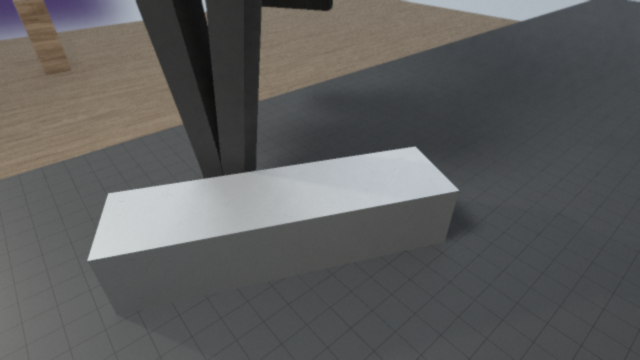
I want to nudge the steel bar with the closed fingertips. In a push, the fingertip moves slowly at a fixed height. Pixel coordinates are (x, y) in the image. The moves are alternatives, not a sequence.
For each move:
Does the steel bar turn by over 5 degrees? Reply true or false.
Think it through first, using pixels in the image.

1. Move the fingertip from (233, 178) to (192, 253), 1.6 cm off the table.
Center of mass: (286, 219)
Looking along the push, its line passes 3.5 cm right of the center of mass.
Pushing on the right turns it counterclockwise.
Answer: true

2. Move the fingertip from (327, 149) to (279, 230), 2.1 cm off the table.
Center of mass: (286, 219)
Looking along the push, its line passes 0.2 cm left of the center of mass.
The fingertip meets that side 34° from head-on, so it slides along it, and the force ends up left of the center of mass.
That turns it clockwise.
Answer: true

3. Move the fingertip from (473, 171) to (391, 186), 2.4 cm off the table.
Center of mass: (286, 219)
The line of the push goes through the center of mass.
That leaves almost no lever to turn it.
Answer: false

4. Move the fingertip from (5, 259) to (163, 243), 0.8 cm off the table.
Center of mass: (286, 219)
The line of the push goes through the center of mass.
That leaves almost no lever to turn it.
Answer: false

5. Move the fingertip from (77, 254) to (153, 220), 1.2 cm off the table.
Center of mass: (286, 219)
Looking along the push, its line passes 4.5 cm left of the center of mass.
Pushing on the left turns it clockwise.
Answer: true
